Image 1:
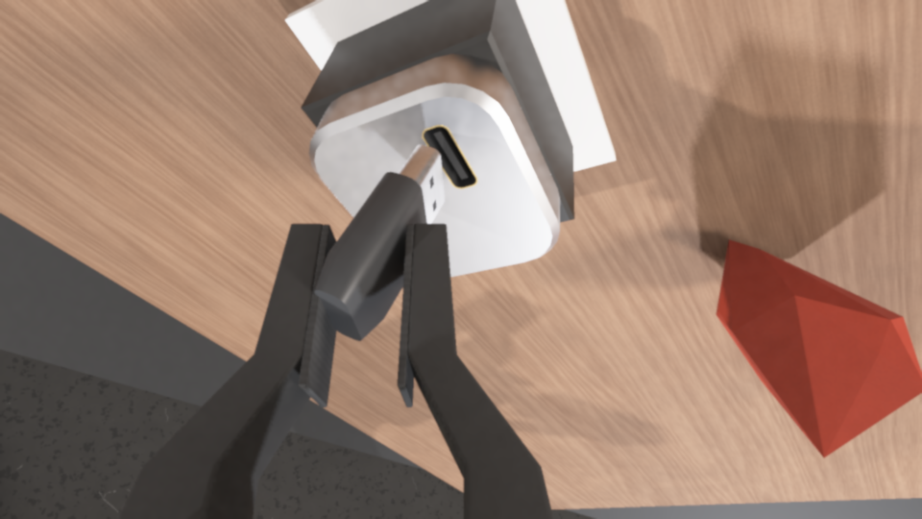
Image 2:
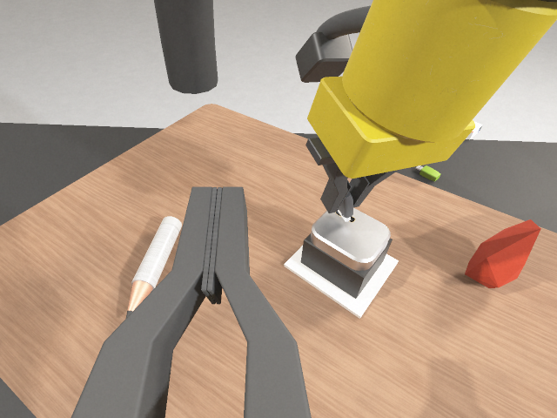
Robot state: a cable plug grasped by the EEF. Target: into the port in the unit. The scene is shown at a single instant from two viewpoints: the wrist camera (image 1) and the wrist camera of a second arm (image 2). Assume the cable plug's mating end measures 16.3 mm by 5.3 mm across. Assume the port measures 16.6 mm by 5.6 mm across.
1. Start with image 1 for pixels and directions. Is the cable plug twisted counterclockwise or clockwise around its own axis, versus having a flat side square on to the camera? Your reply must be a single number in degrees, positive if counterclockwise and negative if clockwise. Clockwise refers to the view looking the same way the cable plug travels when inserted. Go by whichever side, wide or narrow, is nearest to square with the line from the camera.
+26
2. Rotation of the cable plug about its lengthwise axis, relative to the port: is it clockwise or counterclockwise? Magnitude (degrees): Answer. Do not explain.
clockwise, 26 degrees
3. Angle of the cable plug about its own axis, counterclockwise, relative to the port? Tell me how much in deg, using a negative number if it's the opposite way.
-26
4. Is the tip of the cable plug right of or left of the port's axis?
left
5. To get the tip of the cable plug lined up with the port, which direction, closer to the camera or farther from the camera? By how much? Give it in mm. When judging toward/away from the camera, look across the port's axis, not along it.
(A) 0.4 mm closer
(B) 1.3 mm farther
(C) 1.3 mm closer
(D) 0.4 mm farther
C
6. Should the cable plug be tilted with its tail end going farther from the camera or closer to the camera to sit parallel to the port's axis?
closer
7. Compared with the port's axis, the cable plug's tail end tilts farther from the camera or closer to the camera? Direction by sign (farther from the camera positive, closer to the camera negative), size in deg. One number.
+10
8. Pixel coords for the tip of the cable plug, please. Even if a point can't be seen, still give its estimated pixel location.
(431, 174)
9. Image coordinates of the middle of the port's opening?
(450, 158)
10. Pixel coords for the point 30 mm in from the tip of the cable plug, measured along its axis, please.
(356, 290)
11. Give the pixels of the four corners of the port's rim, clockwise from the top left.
(420, 132), (444, 124), (479, 183), (456, 189)
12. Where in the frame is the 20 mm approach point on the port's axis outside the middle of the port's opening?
(435, 227)
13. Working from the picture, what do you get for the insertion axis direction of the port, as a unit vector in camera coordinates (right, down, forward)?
[0.12, -0.76, 0.64]
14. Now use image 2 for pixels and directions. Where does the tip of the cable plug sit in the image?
(343, 213)
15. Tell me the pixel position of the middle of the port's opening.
(345, 215)
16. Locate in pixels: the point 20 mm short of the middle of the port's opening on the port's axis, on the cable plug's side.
(349, 198)
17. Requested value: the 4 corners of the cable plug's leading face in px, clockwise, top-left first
(335, 207), (340, 204), (351, 219), (345, 222)
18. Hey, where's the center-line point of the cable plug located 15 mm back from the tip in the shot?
(342, 203)
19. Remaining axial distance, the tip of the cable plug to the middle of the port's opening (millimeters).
4.8 mm
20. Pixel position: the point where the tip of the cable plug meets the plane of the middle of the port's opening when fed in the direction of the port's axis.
(342, 217)
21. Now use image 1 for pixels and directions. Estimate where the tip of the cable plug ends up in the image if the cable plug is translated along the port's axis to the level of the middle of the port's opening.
(435, 159)
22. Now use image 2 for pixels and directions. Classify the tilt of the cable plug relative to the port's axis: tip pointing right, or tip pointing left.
right
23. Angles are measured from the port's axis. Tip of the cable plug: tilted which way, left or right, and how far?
8° to the right
